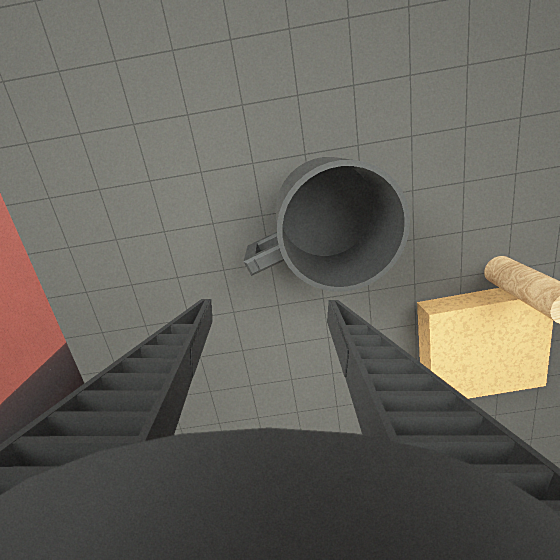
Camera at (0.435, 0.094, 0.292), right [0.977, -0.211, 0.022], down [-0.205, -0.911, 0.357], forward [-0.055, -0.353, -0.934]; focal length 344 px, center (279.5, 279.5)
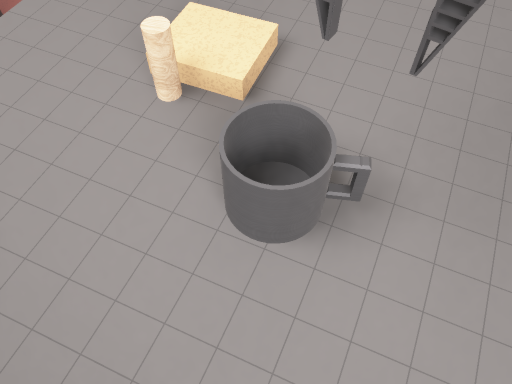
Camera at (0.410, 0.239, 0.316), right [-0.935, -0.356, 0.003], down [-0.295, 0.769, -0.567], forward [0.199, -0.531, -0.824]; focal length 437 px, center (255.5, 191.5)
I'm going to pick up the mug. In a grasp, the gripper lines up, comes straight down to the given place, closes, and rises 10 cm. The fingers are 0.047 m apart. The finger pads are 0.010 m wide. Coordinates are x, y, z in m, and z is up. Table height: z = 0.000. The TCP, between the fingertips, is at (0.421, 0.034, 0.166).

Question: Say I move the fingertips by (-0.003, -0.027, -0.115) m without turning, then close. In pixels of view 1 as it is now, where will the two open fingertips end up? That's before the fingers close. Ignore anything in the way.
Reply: (243, 275) and (306, 276)

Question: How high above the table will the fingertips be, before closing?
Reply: 0.051 m

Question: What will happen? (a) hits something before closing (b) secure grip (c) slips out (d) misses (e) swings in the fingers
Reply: a

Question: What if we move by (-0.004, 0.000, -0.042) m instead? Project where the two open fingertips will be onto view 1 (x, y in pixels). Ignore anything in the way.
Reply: (218, 275) and (308, 276)

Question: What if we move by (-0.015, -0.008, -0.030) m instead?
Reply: (197, 304) and (291, 305)

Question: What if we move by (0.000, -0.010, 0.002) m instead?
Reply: (218, 333) and (332, 334)

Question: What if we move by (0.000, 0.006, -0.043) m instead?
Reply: (222, 262) and (313, 263)

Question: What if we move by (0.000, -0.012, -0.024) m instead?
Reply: (227, 310) and (324, 310)

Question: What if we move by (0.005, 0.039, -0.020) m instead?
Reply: (203, 203) and (315, 205)

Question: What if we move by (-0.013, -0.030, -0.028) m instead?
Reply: (213, 342) and (304, 343)

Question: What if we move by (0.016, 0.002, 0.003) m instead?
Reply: (248, 301) and (367, 303)
